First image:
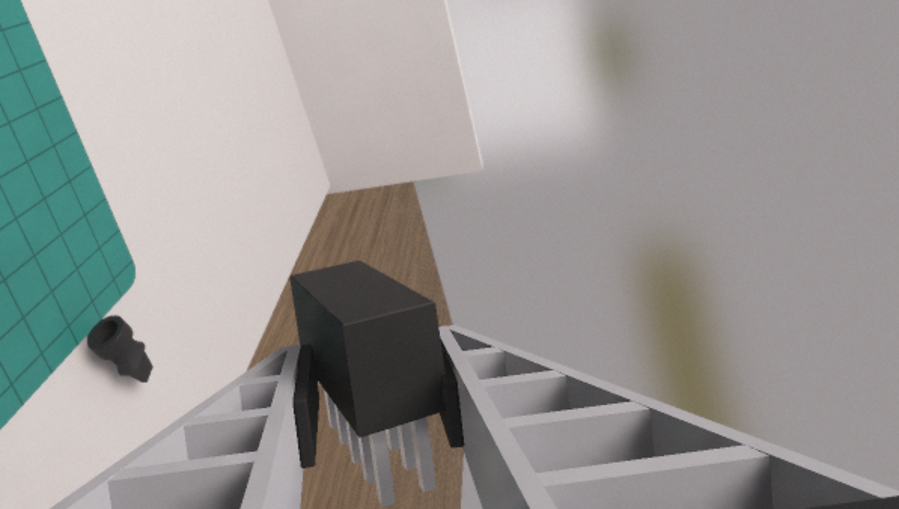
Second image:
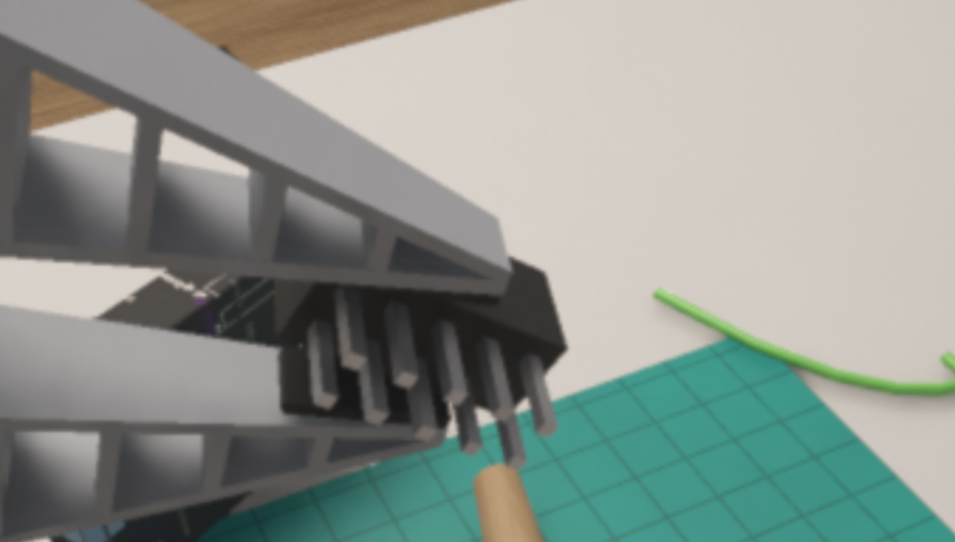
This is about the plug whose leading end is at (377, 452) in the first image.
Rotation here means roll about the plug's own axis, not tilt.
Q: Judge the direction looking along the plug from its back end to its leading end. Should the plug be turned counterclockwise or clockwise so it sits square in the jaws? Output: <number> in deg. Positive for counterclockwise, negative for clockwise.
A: -17

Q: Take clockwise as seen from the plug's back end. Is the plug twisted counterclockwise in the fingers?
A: yes

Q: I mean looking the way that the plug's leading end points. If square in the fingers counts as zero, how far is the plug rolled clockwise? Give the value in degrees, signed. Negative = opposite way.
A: -17
